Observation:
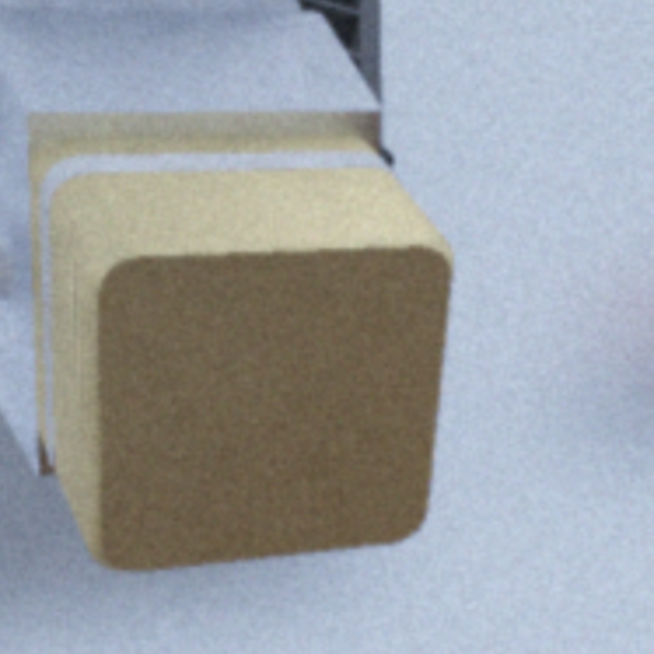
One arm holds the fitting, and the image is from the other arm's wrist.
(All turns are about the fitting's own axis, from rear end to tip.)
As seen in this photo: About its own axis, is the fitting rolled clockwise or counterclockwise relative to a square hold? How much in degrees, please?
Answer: counterclockwise, 14 deg

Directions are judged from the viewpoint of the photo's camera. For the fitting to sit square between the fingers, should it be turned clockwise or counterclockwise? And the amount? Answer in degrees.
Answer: clockwise, 14 deg

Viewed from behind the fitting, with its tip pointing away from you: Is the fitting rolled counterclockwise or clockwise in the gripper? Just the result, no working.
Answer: clockwise
